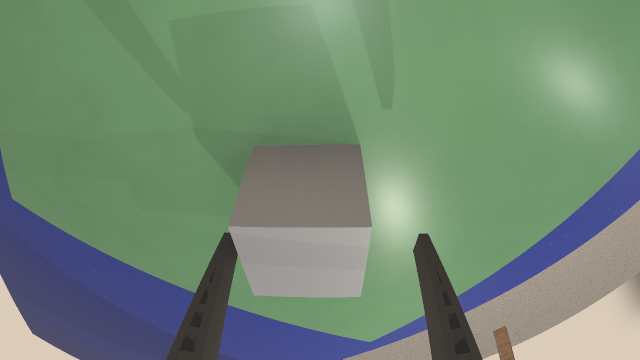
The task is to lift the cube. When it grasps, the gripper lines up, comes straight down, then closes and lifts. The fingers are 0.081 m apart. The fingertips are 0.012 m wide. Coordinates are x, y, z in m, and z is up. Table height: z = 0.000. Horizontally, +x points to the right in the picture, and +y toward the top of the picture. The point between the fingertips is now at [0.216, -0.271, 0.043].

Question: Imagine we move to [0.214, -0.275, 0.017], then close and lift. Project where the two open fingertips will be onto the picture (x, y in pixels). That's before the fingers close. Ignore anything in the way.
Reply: [244, 207] and [400, 208]

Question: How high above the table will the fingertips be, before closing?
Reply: 0.017 m

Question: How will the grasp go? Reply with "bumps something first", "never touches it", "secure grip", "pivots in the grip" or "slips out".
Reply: secure grip

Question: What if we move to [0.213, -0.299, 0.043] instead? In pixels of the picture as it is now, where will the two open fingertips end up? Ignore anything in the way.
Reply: [241, 274] and [397, 276]

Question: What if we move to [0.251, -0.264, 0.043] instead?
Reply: [313, 233] and [488, 229]
